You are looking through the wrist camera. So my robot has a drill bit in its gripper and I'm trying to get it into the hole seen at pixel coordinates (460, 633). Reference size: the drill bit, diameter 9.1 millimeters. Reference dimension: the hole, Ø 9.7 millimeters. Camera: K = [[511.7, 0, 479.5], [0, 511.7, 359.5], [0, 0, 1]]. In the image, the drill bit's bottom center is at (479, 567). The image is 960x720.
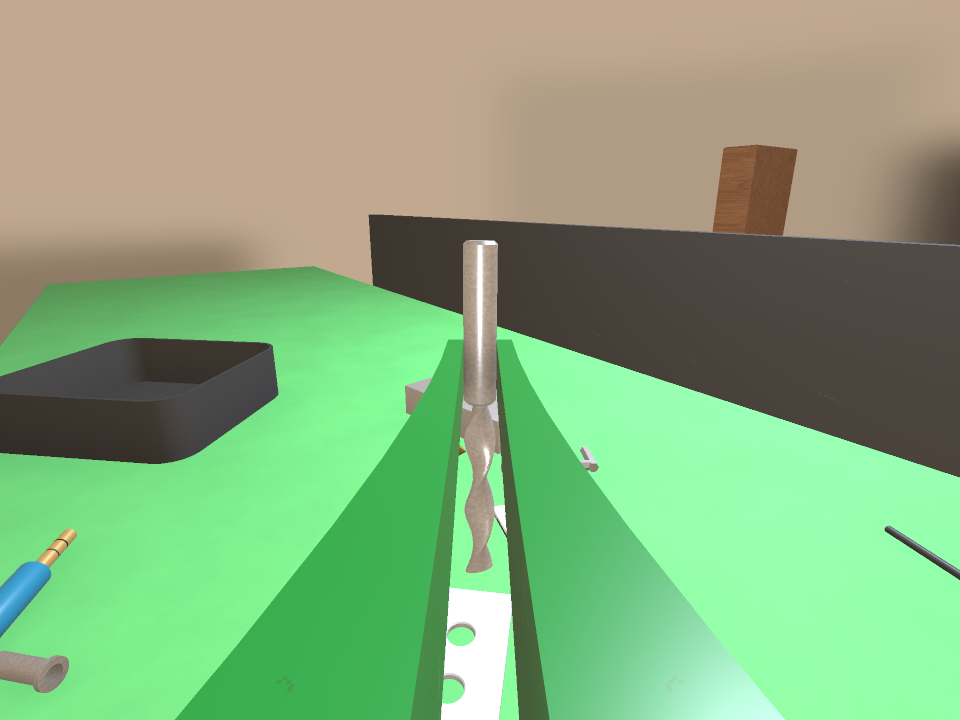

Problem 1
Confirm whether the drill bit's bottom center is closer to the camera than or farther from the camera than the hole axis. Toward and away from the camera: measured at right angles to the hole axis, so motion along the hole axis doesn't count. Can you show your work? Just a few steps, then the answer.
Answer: Bottom at (479, 567), hole at (460, 633)
Gap along the axis ≈ 34.9 mm
Pushed straight in, it lands at (479, 656)
Its miss has a component of 23.5 px closer to the camera
Scale that way ≈ 2.46 px/mm
Offset = 23.5 / 2.46 = 9.6 mm
Answer: closer
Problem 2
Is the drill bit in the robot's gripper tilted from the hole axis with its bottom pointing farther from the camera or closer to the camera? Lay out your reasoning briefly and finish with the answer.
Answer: Bottom at (479, 567)
50 mm back along its center line: (479, 415)
If it were straight, that would be at (479, 417)
The difference has a component of 3.0 px farther from the camera
At about 1.44 px/mm, that's 3.0 / 1.44 = 2.1 mm
Its back end leans asin(2.1 / 50) = 2° that way, so its bottom points closer to the camera
Answer: closer
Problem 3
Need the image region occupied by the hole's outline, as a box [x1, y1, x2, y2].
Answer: [446, 622, 474, 645]
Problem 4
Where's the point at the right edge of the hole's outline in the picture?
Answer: (474, 633)
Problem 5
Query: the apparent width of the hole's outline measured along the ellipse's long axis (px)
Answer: 28
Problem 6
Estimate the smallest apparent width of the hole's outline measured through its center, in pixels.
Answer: 22
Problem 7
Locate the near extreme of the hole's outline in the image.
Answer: (460, 645)
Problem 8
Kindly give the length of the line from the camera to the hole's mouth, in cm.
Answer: 20.0 cm
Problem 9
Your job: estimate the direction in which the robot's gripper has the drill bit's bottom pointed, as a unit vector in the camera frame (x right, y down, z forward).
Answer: [0.00, 0.97, 0.26]
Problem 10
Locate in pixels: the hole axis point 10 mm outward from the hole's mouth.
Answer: (460, 610)
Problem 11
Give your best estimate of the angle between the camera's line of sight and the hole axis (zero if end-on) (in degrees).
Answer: 45
